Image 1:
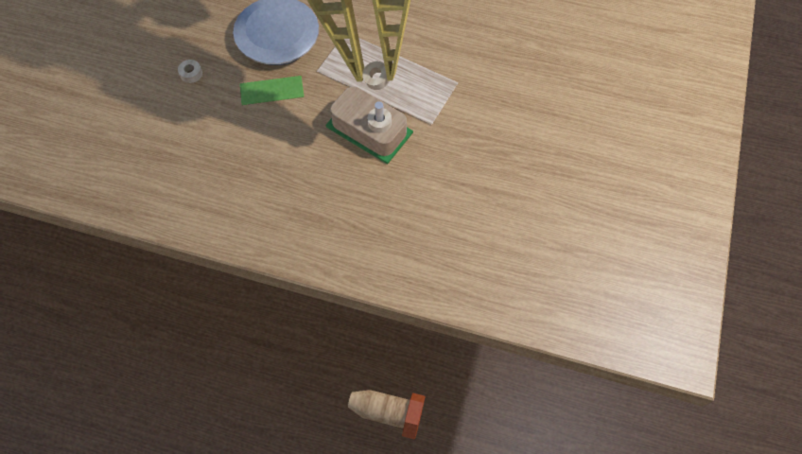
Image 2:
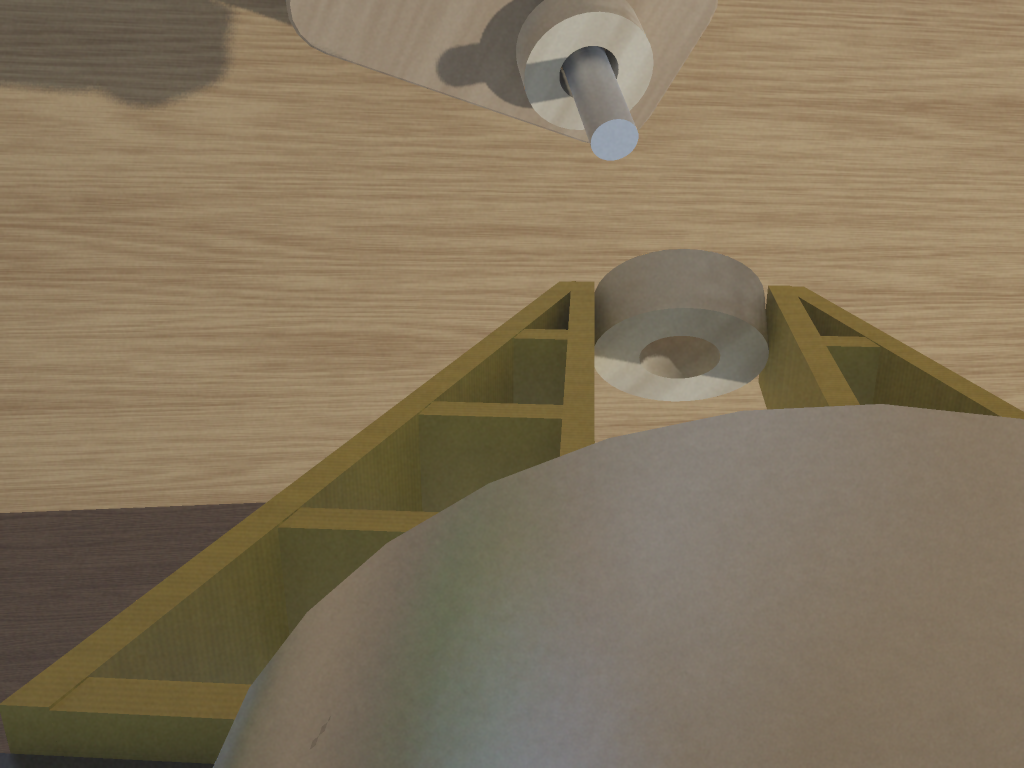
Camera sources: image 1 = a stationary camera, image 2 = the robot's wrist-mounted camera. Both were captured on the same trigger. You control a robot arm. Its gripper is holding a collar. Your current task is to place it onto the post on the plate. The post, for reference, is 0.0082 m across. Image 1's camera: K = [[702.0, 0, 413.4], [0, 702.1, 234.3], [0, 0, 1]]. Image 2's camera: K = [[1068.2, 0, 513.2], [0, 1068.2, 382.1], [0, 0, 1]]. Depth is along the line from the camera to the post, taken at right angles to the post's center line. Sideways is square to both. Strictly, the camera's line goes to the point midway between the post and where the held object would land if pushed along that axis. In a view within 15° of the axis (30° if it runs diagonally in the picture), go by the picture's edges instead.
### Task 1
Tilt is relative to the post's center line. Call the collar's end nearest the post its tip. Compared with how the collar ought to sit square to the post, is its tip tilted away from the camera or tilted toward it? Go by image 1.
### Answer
Away from the camera
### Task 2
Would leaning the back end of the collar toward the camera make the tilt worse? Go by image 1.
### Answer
Yes
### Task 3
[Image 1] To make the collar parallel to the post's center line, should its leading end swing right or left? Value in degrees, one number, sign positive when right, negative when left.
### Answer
-14
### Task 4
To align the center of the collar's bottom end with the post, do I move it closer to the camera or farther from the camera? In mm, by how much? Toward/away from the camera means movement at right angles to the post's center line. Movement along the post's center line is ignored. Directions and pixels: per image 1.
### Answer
closer, 0.9 mm
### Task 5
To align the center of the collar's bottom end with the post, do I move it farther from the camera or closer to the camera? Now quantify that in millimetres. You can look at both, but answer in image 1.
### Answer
closer, 0.9 mm
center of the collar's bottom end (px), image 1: [377, 78]
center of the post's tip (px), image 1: [379, 105]
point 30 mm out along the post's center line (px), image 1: [378, 86]
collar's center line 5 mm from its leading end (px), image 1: [376, 75]
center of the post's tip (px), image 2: [614, 140]
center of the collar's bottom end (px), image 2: [677, 299]
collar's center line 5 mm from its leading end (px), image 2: [678, 328]
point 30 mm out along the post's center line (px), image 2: [658, 254]
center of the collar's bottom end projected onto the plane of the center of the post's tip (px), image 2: [614, 135]
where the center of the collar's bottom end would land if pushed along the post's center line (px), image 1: [379, 104]
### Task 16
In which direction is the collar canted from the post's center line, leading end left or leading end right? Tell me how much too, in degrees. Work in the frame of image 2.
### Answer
right, 16°
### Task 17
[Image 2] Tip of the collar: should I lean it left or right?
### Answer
Left.
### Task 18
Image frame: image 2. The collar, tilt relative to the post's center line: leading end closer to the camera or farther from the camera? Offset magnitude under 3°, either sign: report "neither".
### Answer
closer
